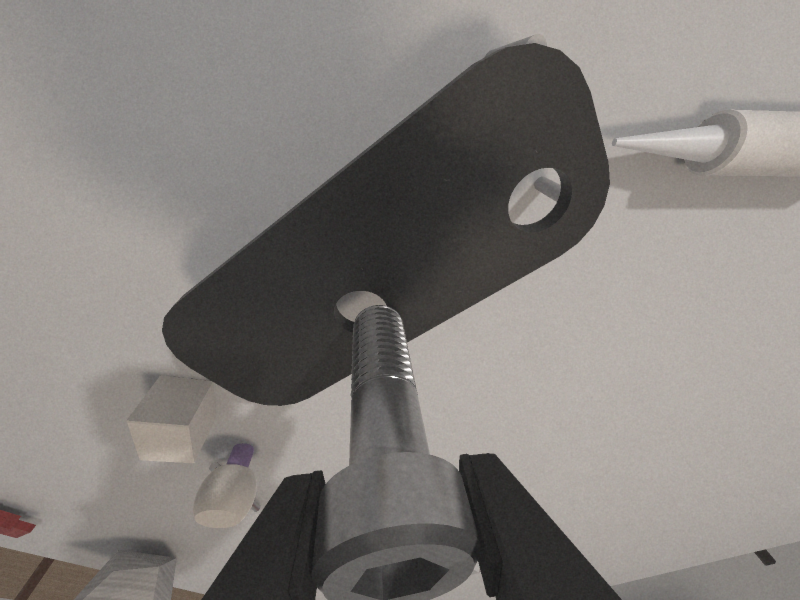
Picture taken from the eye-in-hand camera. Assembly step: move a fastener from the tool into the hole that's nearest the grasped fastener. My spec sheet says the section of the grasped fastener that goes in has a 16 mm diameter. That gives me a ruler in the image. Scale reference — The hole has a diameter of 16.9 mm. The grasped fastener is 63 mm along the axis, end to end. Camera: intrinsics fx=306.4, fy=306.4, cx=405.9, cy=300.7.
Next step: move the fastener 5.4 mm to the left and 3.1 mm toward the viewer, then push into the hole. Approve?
No. Tilt the fastener's rear end 2 degrees to the left and 4 degrees away from the viewer, pivoting on its tip. Then make that move, and push it straight in.
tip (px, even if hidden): (378, 324)
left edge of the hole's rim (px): (334, 312)
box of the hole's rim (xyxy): [334, 290, 388, 333]
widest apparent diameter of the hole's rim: 54 px
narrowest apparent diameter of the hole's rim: 43 px
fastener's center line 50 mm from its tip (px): (392, 485)
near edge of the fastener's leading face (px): (379, 305)
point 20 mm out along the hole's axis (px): (358, 359)
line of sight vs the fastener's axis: 35 degrees
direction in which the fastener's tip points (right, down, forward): [-0.13, -0.51, 0.85]
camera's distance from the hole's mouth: 9.8 cm
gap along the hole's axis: 1.8 mm
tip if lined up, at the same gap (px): (361, 316)
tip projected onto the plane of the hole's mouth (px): (378, 321)
